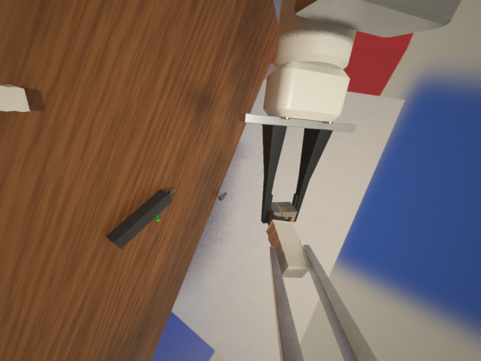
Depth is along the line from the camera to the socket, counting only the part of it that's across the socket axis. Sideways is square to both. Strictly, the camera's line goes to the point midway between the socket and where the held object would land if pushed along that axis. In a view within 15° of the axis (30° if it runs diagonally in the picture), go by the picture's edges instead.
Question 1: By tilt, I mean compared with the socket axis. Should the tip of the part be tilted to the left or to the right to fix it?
The tip should be tilted to the left.
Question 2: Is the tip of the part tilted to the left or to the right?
The tip is tilted to the right.
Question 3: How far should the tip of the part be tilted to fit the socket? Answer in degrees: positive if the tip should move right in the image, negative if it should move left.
-7°
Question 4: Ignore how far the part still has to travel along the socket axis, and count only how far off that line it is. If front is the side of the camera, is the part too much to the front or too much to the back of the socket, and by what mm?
Too much to the front, 4.5 mm.
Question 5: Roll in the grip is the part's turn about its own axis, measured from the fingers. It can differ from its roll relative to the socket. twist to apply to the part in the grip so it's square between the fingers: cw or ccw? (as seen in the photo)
ccw
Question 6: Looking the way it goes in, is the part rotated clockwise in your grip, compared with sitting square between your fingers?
Yes
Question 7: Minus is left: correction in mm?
5.7 mm
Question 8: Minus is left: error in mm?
-5.7 mm
